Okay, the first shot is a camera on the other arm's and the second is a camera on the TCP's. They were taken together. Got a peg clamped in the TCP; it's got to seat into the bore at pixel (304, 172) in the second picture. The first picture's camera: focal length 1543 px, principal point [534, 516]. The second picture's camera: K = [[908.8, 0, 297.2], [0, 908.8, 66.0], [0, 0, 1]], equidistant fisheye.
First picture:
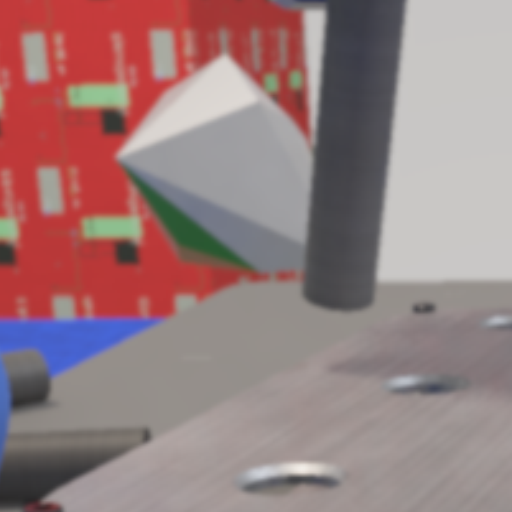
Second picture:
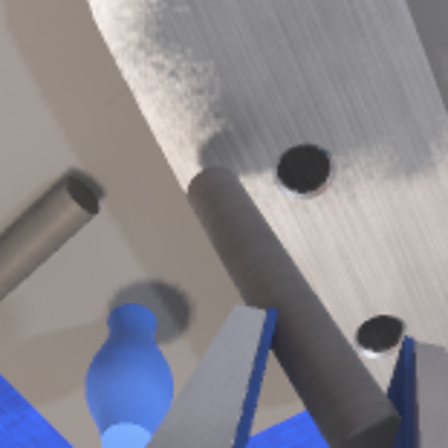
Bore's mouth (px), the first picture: [427, 384]
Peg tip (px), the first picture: [338, 296]
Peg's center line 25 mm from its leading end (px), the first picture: [351, 160]
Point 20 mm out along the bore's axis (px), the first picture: [422, 266]
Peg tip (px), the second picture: [213, 190]
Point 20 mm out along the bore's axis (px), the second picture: [316, 213]
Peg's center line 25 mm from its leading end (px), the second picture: [250, 251]
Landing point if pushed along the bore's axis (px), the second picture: [210, 164]
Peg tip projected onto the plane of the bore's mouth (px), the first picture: [342, 366]
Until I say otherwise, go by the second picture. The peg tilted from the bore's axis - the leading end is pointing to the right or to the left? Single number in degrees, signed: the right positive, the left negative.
-15
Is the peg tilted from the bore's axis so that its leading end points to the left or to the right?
Left
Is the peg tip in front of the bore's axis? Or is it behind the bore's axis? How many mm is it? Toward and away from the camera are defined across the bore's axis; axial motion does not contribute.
6.7 mm in front
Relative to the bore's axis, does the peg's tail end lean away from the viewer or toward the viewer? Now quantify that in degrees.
7 degrees away
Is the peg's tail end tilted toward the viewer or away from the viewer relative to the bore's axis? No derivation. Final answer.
Away
